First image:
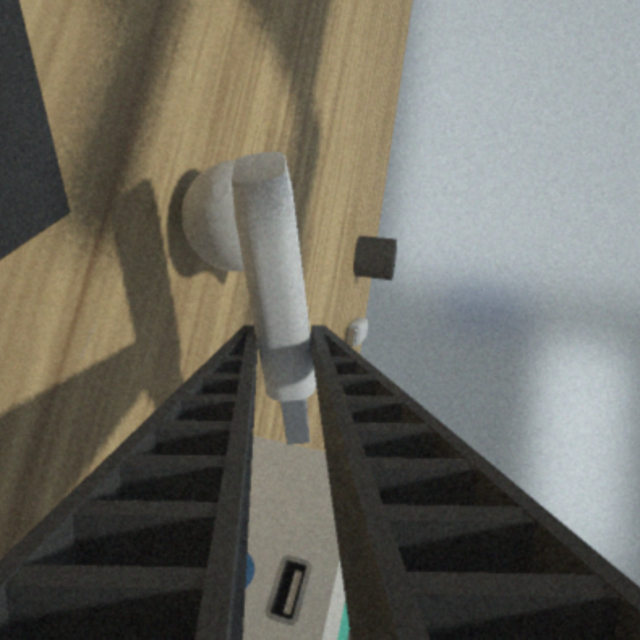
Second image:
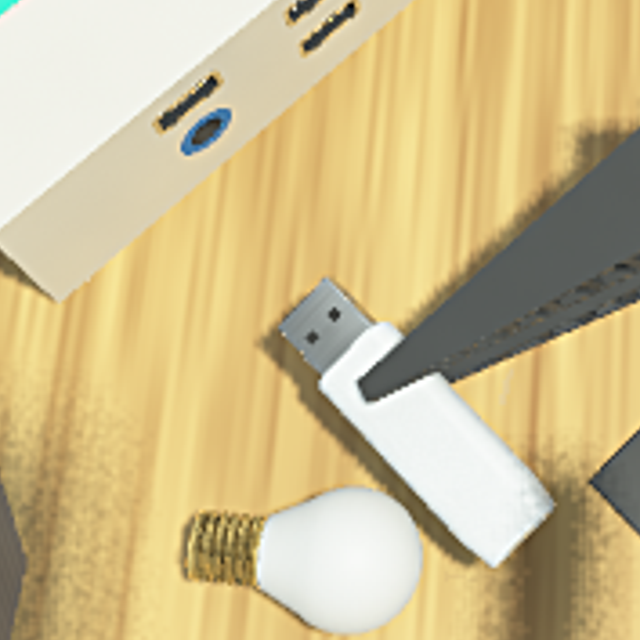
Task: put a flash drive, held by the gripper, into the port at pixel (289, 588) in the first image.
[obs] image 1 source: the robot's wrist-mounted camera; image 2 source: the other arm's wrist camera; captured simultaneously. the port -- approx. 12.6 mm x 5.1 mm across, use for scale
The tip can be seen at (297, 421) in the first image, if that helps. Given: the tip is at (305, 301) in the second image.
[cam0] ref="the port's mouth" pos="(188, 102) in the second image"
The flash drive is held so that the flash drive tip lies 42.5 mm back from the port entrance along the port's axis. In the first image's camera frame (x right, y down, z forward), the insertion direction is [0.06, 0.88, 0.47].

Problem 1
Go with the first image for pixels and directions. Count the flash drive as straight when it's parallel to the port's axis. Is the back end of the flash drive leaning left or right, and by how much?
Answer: Left, 5°

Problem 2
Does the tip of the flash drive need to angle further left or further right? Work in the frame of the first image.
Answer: Further left

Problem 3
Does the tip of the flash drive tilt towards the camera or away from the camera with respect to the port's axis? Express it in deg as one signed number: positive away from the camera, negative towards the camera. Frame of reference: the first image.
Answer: -1

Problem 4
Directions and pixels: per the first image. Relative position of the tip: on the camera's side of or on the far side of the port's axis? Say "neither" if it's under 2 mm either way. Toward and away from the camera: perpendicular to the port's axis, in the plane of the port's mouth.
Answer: far side

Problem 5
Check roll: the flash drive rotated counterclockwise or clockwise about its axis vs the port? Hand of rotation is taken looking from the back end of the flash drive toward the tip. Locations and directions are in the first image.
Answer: counterclockwise
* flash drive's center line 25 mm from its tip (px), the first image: (281, 317)
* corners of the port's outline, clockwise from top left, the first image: (286, 559), (307, 565), (292, 620), (269, 613)
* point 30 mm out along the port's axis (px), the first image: (284, 499)
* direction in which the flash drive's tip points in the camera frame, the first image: [0.14, 0.88, 0.44]
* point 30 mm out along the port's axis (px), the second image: (297, 217)
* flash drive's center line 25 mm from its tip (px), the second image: (405, 408)
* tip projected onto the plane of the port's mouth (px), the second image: (148, 134)
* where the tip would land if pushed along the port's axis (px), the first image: (301, 553)

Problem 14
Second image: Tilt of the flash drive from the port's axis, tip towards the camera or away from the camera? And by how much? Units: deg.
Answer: 5° towards

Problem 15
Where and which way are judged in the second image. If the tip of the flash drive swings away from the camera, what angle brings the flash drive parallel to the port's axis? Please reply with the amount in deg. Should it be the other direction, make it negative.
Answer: 5
